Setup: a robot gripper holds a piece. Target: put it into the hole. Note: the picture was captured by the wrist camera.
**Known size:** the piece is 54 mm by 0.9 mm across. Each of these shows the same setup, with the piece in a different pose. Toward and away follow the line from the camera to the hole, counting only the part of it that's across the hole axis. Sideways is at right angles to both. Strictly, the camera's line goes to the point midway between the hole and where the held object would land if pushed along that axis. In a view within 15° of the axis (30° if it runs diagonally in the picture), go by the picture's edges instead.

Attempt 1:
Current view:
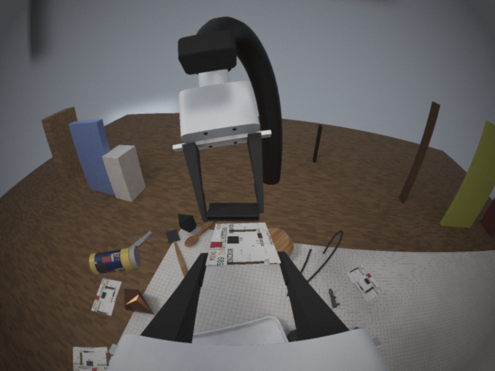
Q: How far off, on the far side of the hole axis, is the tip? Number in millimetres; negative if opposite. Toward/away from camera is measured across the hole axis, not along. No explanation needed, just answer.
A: 2.8
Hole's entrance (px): (232, 218)
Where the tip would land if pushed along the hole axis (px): (240, 221)
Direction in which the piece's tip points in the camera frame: [-0.05, -0.17, 0.98]

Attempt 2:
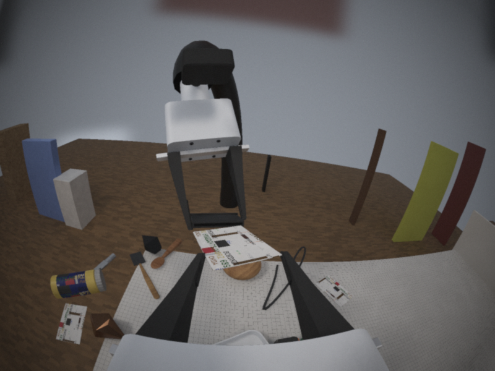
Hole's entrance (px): (218, 224)
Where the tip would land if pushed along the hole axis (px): (215, 225)
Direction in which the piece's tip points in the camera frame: [-0.39, -0.09, 0.92]

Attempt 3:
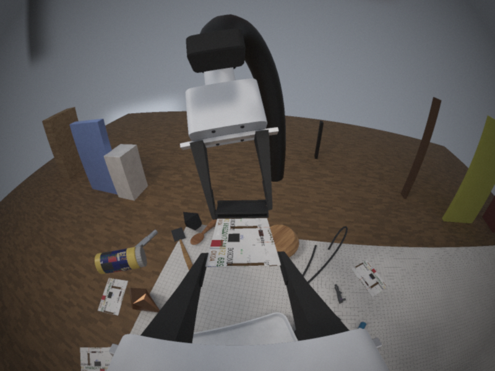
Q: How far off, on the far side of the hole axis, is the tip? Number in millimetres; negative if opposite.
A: 0.0
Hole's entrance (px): (242, 215)
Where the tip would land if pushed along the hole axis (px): (242, 215)
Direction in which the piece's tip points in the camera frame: [-0.03, -0.24, 0.97]

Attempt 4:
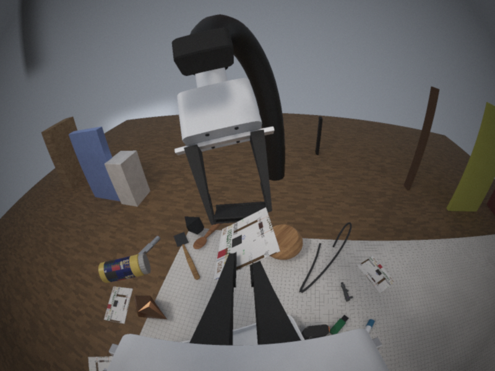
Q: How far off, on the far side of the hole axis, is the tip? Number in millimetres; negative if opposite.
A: -1.7
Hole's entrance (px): (241, 219)
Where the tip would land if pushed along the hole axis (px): (243, 218)
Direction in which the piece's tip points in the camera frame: [-0.03, -0.24, 0.97]

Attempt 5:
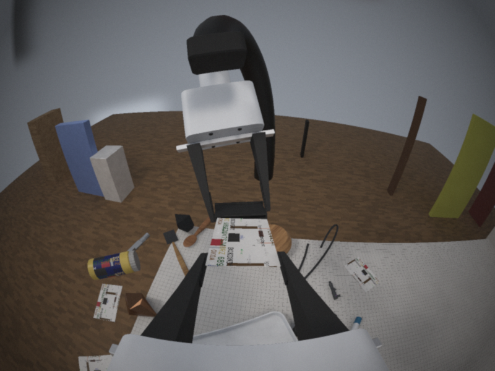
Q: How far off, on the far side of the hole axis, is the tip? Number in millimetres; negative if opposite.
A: -2.9
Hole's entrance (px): (241, 217)
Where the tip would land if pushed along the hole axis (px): (241, 215)
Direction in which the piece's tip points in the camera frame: [-0.03, -0.24, 0.97]
